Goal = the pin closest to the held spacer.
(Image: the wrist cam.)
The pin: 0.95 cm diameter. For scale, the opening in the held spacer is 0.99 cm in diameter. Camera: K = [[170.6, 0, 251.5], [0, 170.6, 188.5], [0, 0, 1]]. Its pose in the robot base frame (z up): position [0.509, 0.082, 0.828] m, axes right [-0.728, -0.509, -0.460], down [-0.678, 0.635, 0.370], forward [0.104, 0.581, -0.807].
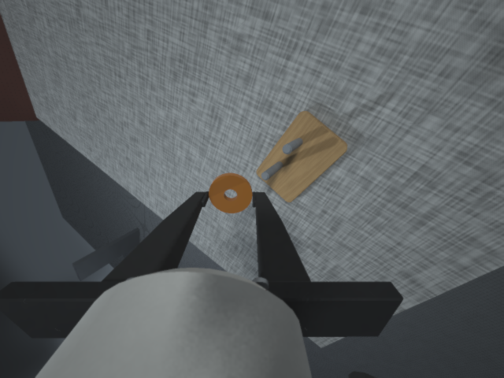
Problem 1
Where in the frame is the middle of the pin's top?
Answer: (264, 176)

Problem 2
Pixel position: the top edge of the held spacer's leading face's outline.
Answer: (230, 172)

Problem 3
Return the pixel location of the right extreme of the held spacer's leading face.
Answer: (252, 191)

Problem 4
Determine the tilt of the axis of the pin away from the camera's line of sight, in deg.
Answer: 30°

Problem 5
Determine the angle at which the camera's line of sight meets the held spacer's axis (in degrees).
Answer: 29°

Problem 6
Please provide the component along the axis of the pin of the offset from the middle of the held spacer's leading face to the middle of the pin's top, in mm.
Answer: 63.0 mm

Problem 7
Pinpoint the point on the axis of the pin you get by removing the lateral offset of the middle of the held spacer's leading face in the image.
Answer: (232, 201)

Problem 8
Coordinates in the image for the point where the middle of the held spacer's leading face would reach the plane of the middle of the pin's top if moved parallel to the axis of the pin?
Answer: (264, 169)

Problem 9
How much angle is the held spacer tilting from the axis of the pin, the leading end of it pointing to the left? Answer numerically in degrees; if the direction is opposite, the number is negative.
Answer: +28

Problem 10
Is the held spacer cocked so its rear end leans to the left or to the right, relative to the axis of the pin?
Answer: right

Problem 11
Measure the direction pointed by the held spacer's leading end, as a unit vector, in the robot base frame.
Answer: [0.40, 0.24, -0.88]

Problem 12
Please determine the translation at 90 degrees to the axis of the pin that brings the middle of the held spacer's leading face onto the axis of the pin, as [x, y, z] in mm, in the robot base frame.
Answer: [-5.1, 6.4, 0.0]

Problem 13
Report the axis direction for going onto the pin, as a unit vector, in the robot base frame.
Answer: [0.00, 0.00, -1.00]

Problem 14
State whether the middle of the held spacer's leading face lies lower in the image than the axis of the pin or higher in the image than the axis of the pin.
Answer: higher

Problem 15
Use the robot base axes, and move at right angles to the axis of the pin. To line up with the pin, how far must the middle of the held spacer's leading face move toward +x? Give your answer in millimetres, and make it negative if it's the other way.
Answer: -5.1

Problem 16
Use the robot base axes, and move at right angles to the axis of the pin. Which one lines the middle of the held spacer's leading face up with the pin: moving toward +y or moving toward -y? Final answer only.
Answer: +y

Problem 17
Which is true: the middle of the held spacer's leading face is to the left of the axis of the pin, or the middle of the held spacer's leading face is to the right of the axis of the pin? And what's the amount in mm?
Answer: left, 0.5 mm
